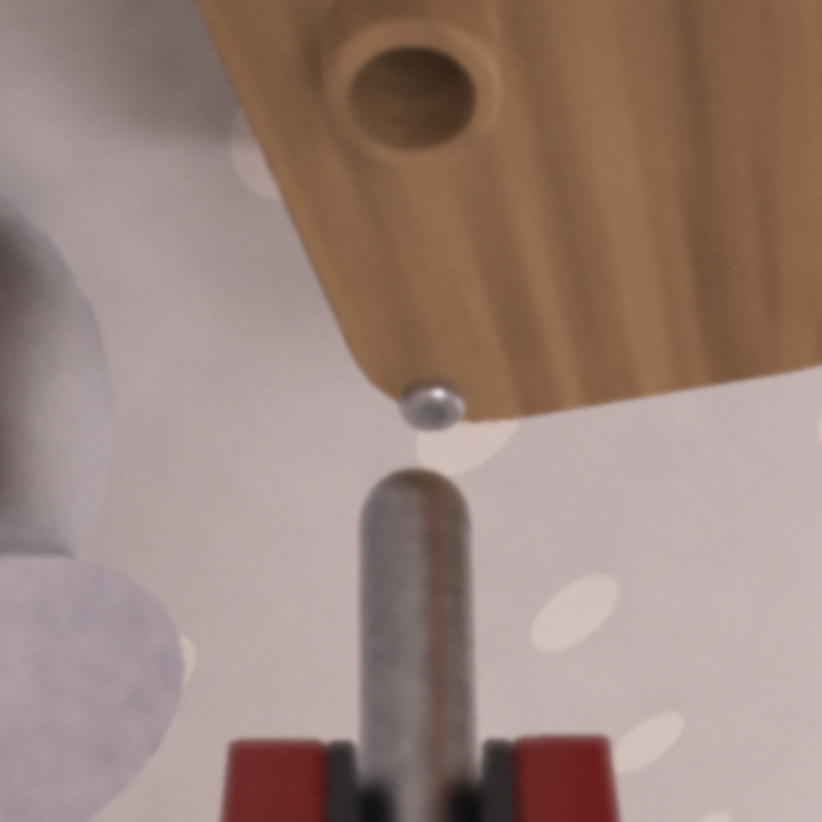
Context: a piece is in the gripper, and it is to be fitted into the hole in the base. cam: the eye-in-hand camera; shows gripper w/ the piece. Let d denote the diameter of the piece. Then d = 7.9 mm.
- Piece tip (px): (414, 479)
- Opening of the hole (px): (412, 100)
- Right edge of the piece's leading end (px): (440, 478)
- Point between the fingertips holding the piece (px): (419, 784)
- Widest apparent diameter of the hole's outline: 129 px
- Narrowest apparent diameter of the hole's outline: 105 px
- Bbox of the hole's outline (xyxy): [347, 46, 476, 150]
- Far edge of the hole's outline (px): (412, 151)
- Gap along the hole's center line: 21 mm
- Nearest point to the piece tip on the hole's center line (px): (415, 351)
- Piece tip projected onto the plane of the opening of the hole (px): (412, 246)
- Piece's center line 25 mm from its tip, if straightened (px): (418, 801)
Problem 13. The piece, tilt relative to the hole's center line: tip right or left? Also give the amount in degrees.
0°
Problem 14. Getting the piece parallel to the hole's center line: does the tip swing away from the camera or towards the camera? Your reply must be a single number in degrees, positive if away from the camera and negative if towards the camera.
0
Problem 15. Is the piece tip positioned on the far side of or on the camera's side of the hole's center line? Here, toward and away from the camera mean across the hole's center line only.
Far side
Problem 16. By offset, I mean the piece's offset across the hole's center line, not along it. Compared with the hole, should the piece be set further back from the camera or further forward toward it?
Further forward
